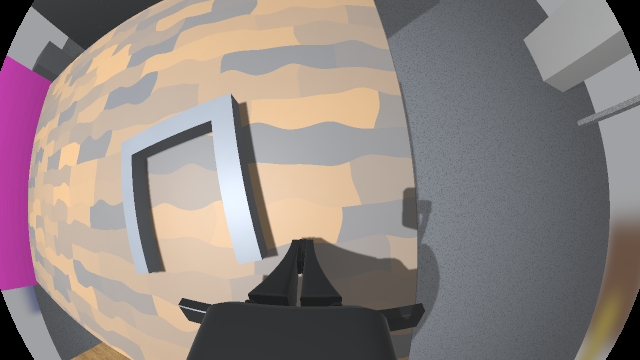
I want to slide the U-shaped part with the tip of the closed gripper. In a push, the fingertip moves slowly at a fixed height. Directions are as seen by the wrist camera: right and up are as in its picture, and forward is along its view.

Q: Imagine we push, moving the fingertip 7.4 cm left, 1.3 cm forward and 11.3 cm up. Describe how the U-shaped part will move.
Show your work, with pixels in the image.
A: The push goes from (303, 245) to (217, 97).
In the image, it goes mostly up.
The center of mass is at (174, 174).
The push's line passes right of the center of mass.
Pushing up, right of the center of mass, turns it counterclockwise.
Answer: It slides, and turns counterclockwise by about 10° (seen from above).

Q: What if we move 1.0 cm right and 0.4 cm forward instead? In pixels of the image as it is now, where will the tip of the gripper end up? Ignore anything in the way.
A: (318, 243)

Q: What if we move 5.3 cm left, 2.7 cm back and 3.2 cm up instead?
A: (211, 201)

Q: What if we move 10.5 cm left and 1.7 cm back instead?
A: (163, 240)
